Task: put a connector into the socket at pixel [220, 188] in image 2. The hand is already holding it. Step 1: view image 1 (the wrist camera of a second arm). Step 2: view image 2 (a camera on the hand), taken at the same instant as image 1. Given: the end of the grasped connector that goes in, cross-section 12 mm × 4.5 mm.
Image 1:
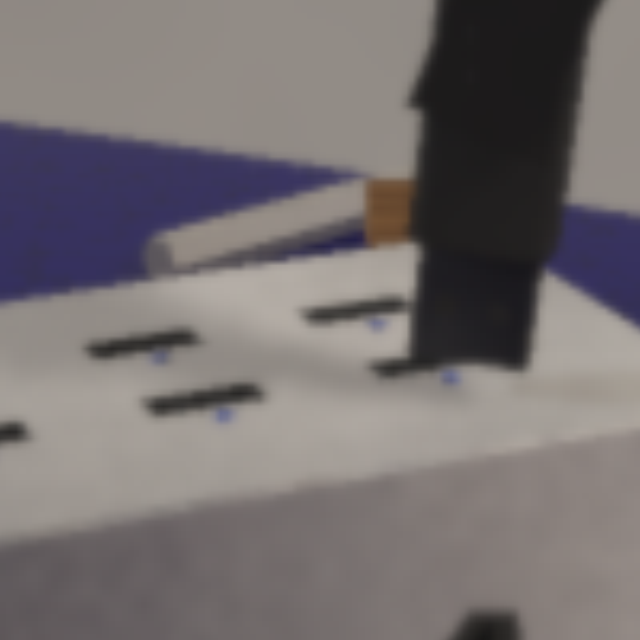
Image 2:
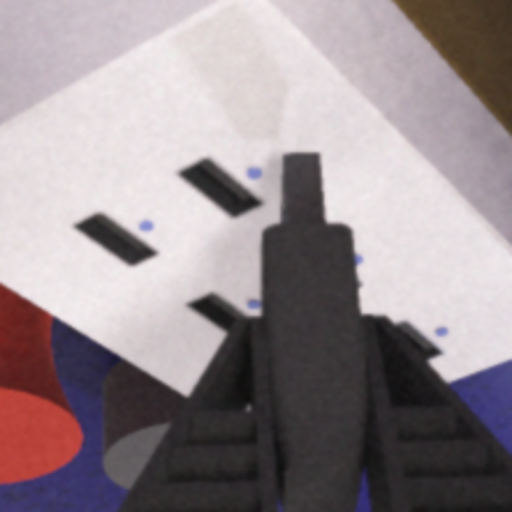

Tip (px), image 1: [469, 357]
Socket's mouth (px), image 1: [427, 362]
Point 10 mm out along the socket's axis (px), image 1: [429, 270]
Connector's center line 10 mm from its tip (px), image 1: [481, 261]
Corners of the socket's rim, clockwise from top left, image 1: [364, 363], [469, 347], [490, 361], [383, 379]
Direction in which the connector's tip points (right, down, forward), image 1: [-0.14, 0.89, 0.42]
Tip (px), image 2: [299, 185]
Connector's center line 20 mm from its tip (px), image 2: [309, 313]
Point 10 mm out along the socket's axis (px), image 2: [225, 252]
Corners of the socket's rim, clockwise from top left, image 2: [177, 172], [207, 157], [263, 203], [233, 217]
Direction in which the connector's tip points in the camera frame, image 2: [-0.02, -0.80, 0.60]
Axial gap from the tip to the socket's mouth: 4.6 mm
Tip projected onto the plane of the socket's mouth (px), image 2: [296, 156]
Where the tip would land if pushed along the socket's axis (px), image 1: [468, 400]
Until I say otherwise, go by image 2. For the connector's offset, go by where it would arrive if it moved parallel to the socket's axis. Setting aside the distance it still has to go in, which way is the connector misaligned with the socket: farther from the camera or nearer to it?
Nearer
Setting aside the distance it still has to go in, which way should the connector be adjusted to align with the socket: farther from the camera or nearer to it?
Farther
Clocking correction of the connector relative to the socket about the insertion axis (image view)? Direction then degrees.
CCW 35.6 deg
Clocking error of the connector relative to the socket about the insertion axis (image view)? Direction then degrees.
CW 35.6 deg
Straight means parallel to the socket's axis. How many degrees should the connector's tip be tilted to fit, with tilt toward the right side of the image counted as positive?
-1.7°
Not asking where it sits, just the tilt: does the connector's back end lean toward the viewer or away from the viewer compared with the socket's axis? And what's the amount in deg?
Toward, 5.3 degrees
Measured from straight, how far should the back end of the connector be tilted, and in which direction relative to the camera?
5.3°, away from the camera
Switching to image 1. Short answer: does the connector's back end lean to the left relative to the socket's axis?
No
